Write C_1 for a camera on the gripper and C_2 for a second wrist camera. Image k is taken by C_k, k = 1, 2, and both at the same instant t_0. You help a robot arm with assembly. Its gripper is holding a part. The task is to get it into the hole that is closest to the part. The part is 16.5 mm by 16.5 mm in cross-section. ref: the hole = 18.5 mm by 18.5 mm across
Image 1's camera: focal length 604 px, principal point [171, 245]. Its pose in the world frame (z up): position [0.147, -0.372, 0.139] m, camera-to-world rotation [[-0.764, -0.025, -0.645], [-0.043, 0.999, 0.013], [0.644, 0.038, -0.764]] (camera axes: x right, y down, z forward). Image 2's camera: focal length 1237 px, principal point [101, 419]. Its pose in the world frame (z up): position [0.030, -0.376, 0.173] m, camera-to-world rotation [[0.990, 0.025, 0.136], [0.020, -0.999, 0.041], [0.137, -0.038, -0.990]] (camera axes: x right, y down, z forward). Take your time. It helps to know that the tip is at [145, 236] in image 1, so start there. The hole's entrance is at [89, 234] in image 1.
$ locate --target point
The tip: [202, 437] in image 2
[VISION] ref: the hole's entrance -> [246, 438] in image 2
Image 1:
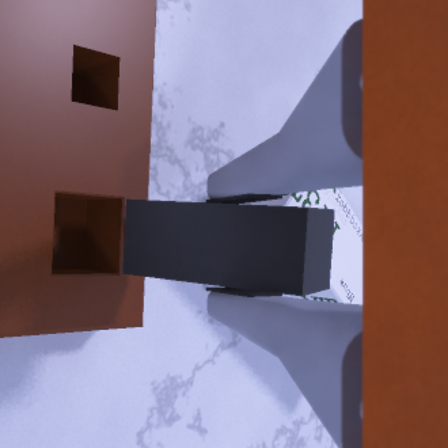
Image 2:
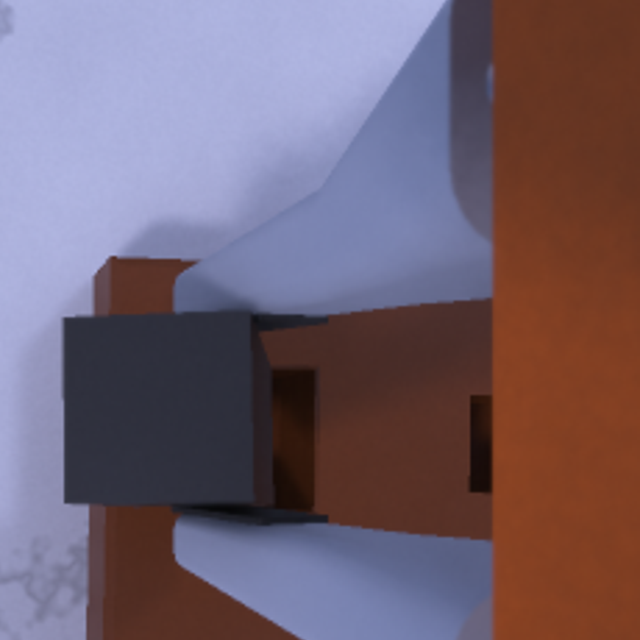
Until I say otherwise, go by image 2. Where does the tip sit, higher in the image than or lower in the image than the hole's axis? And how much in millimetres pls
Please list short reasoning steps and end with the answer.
Tip at [202, 437], hole at [246, 438]
Gap along the axis ≈ 11.0 mm
Pushed straight in, it lands at [183, 439]
Its miss has a component of 0.7 px toward the bottom of the picture
Scale that way ≈ 7.78 px/mm
Offset = 0.7 / 7.78 = 0.1 mm
Answer: 0.1 mm lower

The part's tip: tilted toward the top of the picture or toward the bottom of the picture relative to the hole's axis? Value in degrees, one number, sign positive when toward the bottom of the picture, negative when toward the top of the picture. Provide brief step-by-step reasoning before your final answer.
Tip at [202, 437]
30 mm back along its center line: [172, 417]
If it were straight, that would be at [271, 429]
The difference has a component of 12.2 px toward the top of the picture
At about 10.49 px/mm, that's 12.2 / 10.49 = 1.2 mm
Its back end leans asin(1.2 / 30) = 2° that way, so its tip points toward the bottom of the picture
Answer: 2

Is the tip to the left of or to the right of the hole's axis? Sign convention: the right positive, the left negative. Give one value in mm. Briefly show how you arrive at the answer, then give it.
Tip at [202, 437], hole at [246, 438]
Gap along the axis ≈ 11.0 mm
Pushed straight in, it lands at [183, 439]
Its miss has a component of 62.3 px to the left
Scale that way ≈ 7.61 px/mm
Offset = 62.3 / 7.61 = 8.2 mm
Answer: -8.2

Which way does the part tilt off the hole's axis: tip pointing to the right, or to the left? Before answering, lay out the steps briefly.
Tip at [202, 437]
30 mm back along its center line: [172, 417]
If it were straight, that would be at [271, 429]
The difference has a component of 95.5 px to the left
At about 10.25 px/mm, that's 95.5 / 10.25 = 9.3 mm
Its back end leans asin(9.3 / 30) = 18° that way, so its tip points to the right
Answer: right

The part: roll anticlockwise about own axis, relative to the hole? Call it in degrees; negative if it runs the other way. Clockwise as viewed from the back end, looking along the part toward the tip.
2

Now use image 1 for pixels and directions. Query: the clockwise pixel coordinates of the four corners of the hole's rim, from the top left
[56, 192], [123, 198], [120, 273], [53, 274]

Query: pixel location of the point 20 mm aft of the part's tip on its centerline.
[222, 242]

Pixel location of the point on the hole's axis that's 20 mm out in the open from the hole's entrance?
[140, 237]

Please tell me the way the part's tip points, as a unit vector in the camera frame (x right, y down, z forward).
[-0.85, -0.08, 0.53]

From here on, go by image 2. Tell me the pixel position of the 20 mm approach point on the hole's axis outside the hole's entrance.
[291, 434]

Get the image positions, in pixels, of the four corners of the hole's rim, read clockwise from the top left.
[176, 364], [316, 369], [314, 511], [174, 509]

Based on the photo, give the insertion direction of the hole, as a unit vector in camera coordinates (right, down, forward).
[-0.14, 0.04, 0.99]

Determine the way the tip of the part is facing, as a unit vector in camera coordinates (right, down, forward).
[0.18, 0.08, 0.98]

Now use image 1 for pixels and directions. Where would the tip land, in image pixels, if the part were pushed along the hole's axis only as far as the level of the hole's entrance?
[118, 235]
